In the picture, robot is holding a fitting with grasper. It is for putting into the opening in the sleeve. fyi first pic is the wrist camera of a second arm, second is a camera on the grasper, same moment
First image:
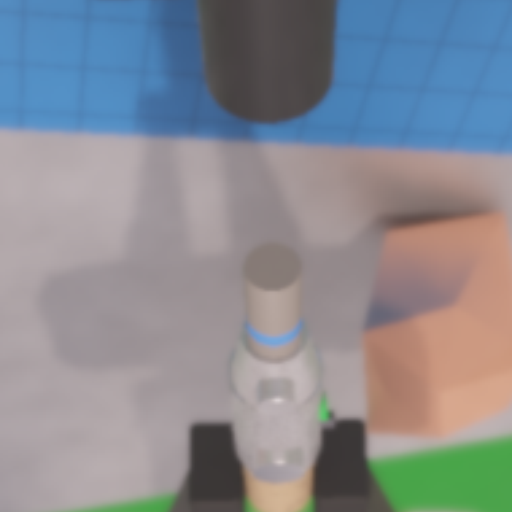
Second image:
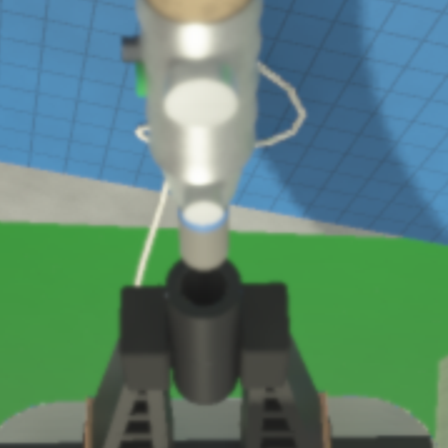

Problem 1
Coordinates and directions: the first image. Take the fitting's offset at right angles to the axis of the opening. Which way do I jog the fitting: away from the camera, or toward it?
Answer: away
